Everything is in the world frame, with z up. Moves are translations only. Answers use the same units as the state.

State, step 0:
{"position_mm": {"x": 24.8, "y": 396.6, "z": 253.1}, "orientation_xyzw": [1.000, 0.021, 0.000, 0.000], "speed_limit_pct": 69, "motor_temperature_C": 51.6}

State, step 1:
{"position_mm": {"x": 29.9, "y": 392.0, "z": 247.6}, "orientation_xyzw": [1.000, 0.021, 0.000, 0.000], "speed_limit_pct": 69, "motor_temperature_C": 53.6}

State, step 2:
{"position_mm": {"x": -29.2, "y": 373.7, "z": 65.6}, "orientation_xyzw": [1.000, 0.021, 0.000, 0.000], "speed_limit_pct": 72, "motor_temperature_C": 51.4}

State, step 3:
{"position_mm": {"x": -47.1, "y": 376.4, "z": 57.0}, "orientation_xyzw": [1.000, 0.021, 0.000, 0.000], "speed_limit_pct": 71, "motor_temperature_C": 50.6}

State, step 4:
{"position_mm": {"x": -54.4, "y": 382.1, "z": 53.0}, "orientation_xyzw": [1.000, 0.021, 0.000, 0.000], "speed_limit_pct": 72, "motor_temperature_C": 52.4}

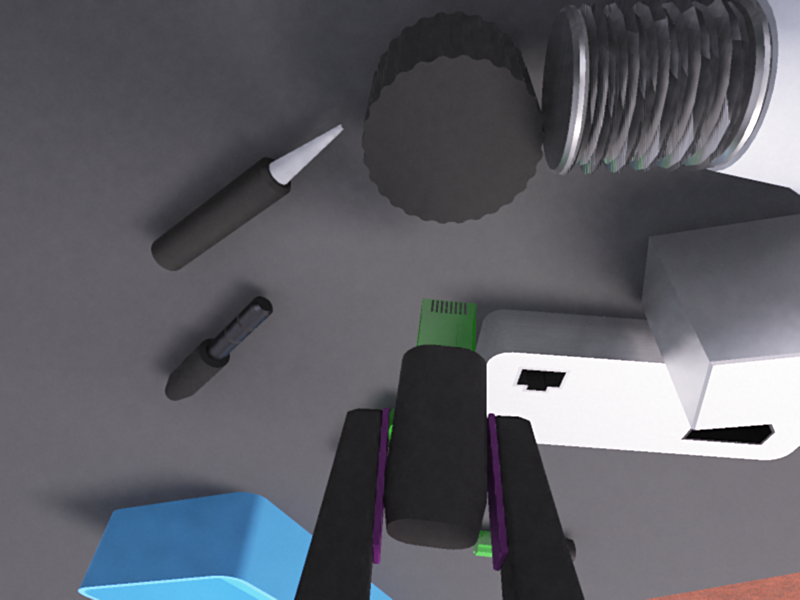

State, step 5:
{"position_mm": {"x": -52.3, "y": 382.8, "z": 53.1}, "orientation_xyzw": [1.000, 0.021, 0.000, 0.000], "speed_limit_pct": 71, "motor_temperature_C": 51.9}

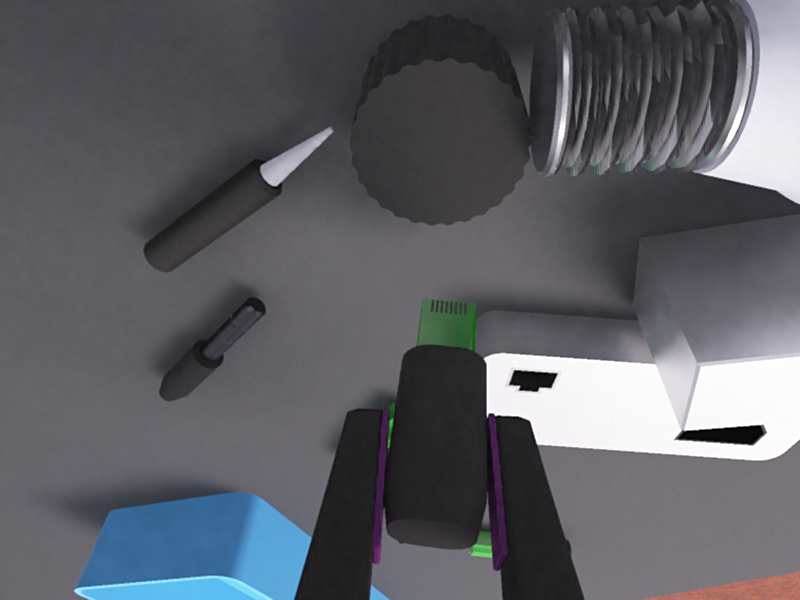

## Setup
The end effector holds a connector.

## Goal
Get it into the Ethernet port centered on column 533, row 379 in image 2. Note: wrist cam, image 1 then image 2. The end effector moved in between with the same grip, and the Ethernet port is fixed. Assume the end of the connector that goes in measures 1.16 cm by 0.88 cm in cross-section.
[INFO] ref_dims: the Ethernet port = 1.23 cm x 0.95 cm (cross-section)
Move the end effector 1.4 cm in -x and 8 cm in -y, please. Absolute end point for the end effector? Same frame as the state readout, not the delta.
{"x": -66.3, "y": 302.8, "z": 53.1}
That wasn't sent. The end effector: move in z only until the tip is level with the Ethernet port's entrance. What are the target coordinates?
{"x": -52.3, "y": 382.8, "z": 44.3}
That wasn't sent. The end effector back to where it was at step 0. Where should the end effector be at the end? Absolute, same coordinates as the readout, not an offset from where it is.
{"x": 24.8, "y": 396.6, "z": 253.1}
